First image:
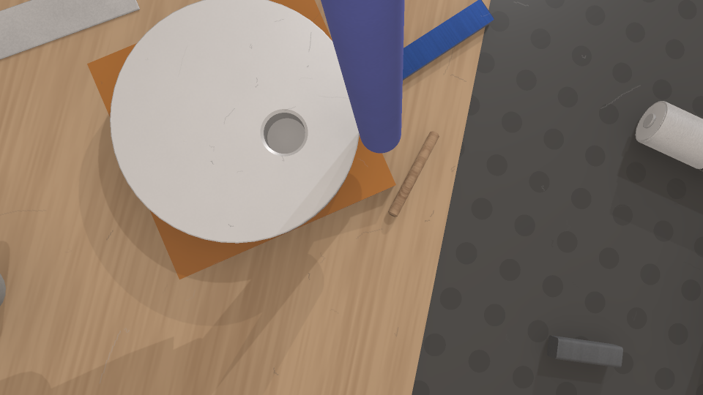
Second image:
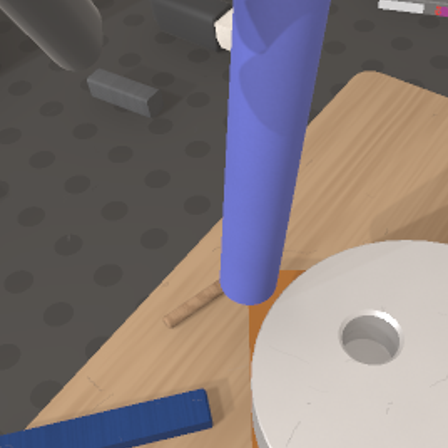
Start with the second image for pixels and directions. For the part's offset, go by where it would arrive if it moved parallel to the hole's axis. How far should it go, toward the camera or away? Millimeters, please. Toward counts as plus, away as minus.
+10.7 mm

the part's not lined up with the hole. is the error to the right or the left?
to the left

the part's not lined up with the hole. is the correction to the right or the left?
to the right

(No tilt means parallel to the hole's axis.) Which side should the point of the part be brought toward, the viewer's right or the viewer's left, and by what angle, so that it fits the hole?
The viewer's right, 5°

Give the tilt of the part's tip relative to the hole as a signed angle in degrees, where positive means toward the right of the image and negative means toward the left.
-5°

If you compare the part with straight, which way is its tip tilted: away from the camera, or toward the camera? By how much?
Away from the camera, 6 degrees

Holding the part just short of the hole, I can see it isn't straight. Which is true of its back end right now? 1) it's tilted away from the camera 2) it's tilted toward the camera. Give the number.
2

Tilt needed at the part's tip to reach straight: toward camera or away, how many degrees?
Toward, 6°
